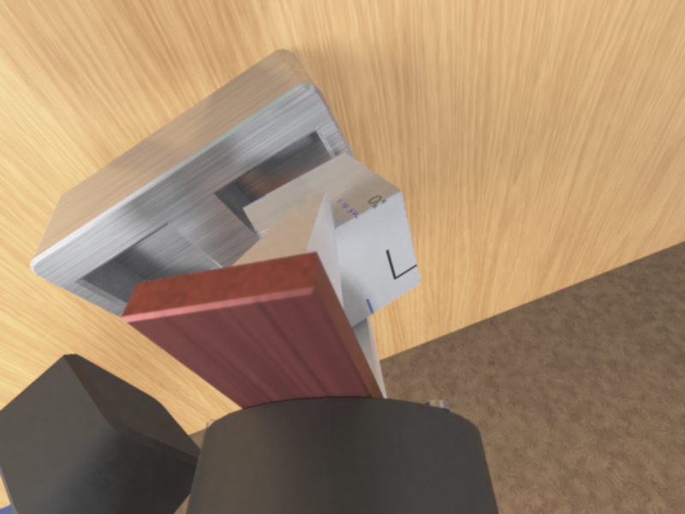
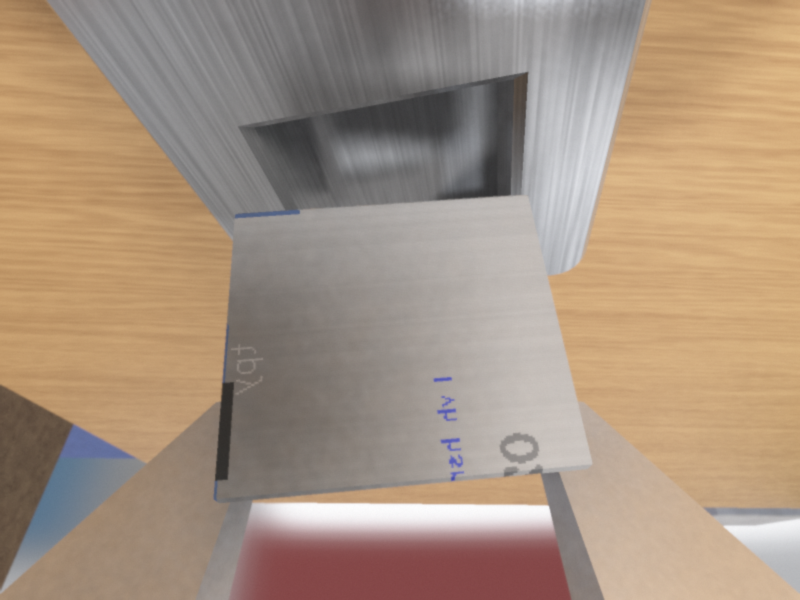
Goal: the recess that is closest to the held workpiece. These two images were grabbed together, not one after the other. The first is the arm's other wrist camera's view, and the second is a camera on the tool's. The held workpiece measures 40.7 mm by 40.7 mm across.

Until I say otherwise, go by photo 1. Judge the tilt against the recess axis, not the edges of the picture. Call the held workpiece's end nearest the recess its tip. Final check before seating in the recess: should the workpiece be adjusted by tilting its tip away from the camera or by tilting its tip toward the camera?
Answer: It should be adjusted by tilting its tip 5° toward the camera.
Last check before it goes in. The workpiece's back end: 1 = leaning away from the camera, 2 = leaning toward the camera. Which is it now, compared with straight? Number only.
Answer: 2
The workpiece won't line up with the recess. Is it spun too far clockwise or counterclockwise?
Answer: It's spun 11° too far clockwise.
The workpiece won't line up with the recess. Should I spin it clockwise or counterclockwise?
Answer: Spin it 11° counterclockwise.
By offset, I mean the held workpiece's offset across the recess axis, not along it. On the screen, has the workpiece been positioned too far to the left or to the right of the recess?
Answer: It has been positioned too far to the right.
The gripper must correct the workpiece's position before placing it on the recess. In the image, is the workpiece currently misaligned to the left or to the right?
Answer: To the right
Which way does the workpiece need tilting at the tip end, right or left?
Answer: Right
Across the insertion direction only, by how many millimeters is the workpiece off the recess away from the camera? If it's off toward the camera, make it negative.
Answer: +2.9 mm
